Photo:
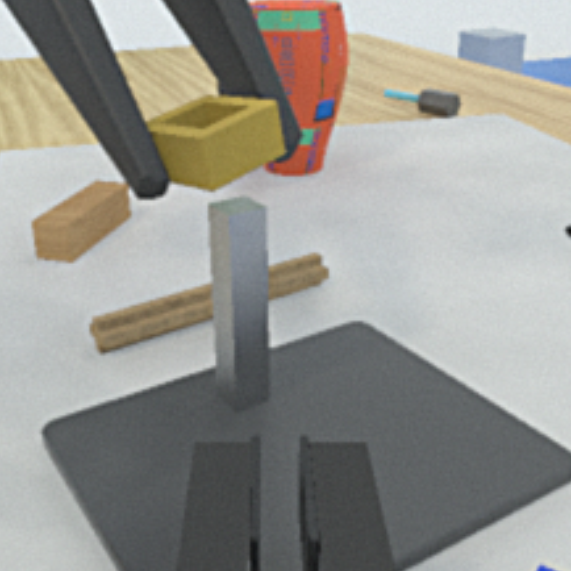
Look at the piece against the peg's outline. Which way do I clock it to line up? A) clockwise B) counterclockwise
A

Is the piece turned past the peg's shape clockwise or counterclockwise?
counterclockwise

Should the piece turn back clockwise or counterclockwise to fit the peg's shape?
clockwise

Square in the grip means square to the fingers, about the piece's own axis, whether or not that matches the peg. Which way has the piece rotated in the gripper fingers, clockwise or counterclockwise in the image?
Counterclockwise

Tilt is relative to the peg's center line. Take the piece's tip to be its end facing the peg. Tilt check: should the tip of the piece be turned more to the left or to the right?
left

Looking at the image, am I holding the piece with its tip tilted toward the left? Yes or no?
No

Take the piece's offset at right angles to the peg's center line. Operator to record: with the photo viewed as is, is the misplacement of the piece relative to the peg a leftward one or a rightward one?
Leftward

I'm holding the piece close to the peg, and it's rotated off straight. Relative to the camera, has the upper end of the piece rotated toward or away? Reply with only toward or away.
toward

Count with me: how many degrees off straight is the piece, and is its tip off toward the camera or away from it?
3 degrees, away from the camera.

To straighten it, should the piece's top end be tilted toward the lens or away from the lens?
Away from the lens, 3 degrees.
